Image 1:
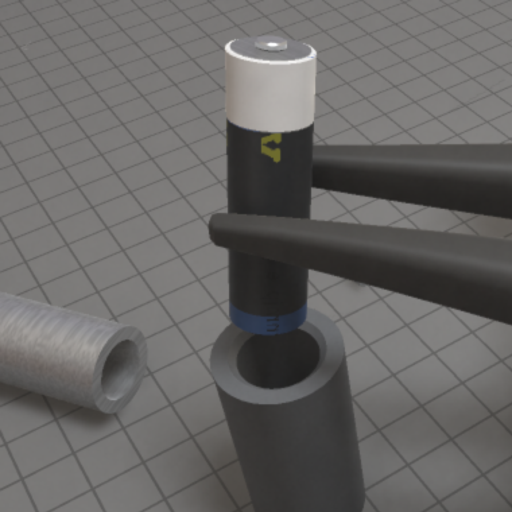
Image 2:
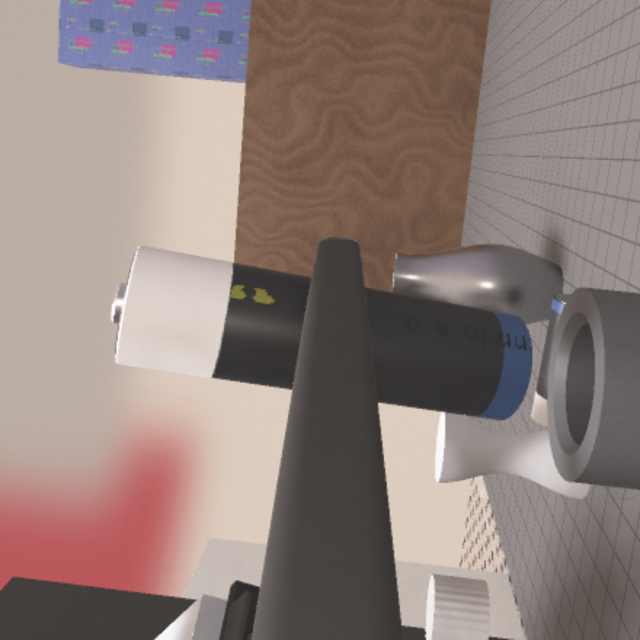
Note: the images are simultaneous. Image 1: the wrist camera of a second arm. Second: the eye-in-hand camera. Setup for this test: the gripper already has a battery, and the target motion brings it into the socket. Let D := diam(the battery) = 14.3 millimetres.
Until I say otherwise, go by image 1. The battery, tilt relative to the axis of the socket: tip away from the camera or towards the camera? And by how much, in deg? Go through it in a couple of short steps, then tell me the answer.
If it were straight, the battery would be seen about 46° from end-on
It's seen about 58° from end-on
Its rear end leans 58 - 46 = 12° away from the camera, so its tip points towards the camera
So: 12° towards
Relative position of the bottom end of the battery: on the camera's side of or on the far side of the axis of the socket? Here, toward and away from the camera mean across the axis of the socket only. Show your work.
Image 1: tip at x=268, y=315, socket at x=277, y=351
Image 2: tip at x=507, y=367, socket at x=572, y=382
Let g be the gap along the axis, d the offset away from image 1's camera, and s the offset to the right in image 1
s ≈ -0.2 mm
In image 1 it looks 7.0 mm out along the axis: 0.69 g + 0.73 d = 7.0
In image 2 it looks 8.4 mm out along the axis: 0.96 g - 0.16 d - 0.22 s = 8.4
Solving: g = 8.9 mm, d = 1.2 mm
So: Far side
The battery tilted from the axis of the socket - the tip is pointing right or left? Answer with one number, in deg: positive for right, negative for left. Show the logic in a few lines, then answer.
Tip at x=268, y=315
50 mm back along its center line: x=271, y=47
If it were straight, that would be at x=215, y=79
The difference has a component of 63.4 px right
At about 6.6 px/mm, that's 63.4 / 6.6 = 9.6 mm
Its rear end leans asin(9.6 / 50) = 11° that way, so its tip points left
So: -11
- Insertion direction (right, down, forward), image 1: [0.03, 0.69, 0.72]
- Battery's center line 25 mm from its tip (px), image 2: x=329, y=337
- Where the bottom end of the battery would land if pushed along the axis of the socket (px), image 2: x=574, y=374
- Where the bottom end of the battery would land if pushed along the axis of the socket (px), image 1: x=275, y=347
